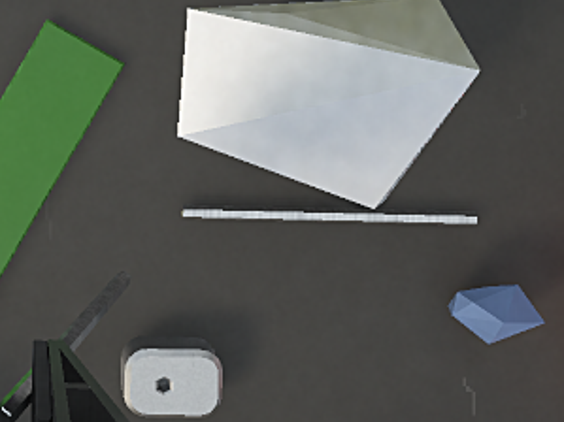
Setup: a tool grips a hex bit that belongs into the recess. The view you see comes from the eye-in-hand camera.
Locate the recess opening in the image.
(164,386)
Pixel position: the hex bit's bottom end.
(124,278)
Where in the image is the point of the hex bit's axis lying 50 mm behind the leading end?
(52,359)
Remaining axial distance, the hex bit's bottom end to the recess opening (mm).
17 mm
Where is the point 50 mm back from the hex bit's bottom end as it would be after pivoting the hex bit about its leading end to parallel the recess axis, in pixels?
(156,369)
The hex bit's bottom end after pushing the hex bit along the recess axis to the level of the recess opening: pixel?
(116,256)
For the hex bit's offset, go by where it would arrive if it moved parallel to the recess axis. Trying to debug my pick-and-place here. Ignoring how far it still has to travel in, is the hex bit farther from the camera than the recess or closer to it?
Closer
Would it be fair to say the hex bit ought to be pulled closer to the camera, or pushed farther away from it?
pushed
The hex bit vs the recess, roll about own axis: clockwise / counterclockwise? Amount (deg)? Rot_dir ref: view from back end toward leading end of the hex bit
Unclear from this view: probably between 10° clockwise and 22° counterclockwise. I'd look again from closer, or from another side.
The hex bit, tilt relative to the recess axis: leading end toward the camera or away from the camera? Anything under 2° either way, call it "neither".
away
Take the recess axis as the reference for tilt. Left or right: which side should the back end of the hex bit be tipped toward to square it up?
Right
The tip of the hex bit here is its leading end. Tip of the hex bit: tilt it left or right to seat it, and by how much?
Left by 19°
